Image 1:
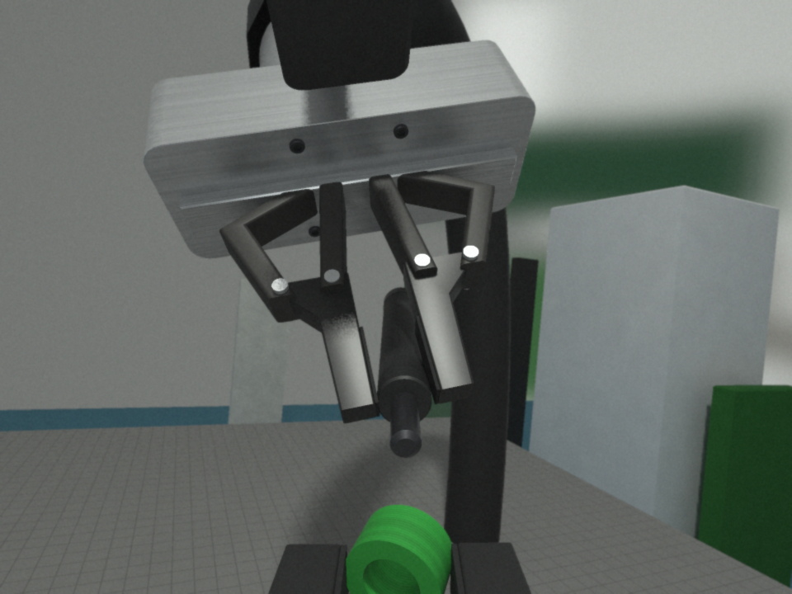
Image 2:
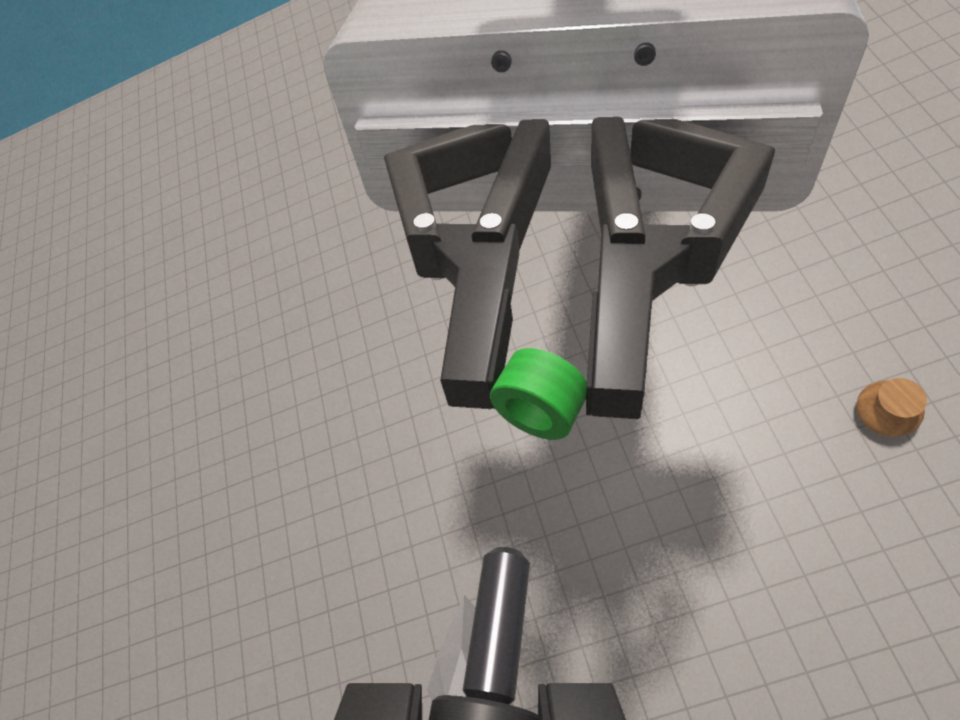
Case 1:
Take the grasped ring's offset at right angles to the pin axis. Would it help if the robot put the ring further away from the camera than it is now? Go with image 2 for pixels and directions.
No

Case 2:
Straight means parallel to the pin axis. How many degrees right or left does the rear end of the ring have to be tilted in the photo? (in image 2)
19° left.

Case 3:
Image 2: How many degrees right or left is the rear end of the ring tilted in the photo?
19° right.

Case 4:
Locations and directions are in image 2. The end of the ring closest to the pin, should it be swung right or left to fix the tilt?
It should be swung right.

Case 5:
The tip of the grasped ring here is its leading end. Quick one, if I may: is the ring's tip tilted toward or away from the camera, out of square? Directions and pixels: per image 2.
Away

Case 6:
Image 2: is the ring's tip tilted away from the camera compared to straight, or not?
yes

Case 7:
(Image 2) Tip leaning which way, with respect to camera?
Away from the camera.
